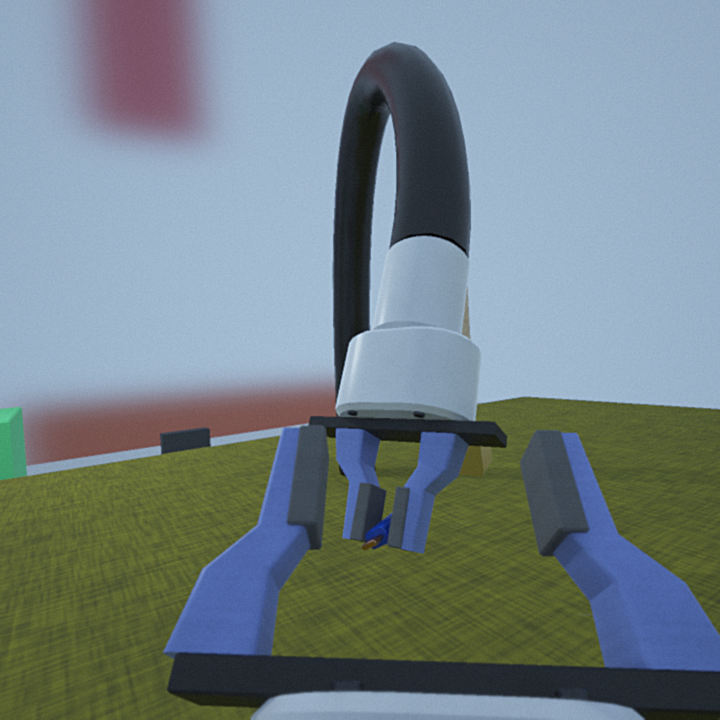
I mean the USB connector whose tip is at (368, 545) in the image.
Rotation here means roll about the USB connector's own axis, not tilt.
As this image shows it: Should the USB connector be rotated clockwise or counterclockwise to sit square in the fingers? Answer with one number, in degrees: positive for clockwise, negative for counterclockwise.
29.0
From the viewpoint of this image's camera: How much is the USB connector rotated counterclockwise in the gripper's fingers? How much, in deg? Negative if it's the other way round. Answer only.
29.0
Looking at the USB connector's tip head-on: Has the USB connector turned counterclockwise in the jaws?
yes
